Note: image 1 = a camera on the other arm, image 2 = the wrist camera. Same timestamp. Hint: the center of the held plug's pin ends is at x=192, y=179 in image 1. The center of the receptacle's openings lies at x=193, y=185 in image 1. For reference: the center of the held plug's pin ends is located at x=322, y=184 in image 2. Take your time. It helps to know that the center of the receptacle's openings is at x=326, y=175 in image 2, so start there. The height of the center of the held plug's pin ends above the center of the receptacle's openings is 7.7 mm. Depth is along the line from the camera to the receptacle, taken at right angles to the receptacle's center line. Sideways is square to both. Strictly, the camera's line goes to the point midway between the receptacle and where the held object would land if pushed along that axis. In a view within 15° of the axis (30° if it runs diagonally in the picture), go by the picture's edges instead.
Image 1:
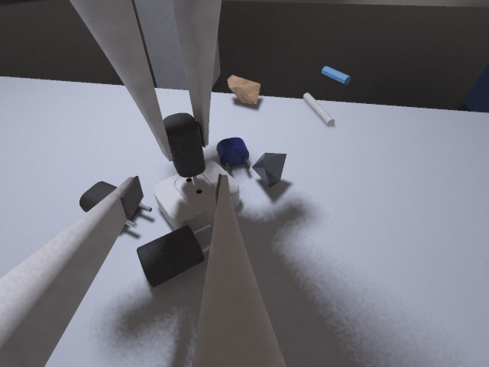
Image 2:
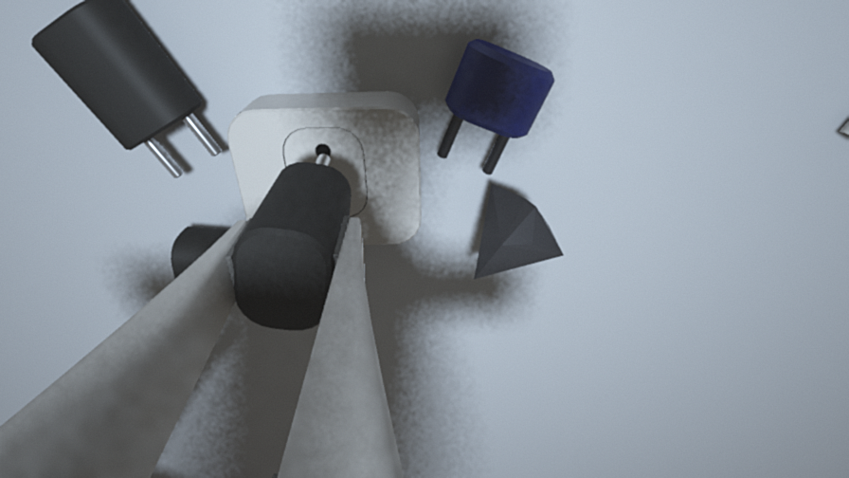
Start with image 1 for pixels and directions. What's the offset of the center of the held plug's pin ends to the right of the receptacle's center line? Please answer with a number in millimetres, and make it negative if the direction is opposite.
0.0

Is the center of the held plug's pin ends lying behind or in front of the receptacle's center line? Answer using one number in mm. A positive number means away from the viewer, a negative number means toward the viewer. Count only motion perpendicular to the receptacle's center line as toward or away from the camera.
0.0

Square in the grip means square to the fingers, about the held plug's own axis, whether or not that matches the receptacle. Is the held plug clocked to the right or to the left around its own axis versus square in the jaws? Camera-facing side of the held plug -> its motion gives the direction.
left

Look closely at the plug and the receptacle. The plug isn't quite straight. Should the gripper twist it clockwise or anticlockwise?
anticlockwise
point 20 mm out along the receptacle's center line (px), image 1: x=190, y=169
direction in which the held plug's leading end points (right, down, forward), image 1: [0.01, 0.70, 0.71]
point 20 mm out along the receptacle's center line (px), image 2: x=316, y=199
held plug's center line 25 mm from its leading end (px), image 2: x=308, y=218
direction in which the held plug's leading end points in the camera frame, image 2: [0.00, -0.51, 0.86]
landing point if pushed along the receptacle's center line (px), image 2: x=326, y=175
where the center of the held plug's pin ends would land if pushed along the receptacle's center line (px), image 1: x=193, y=185
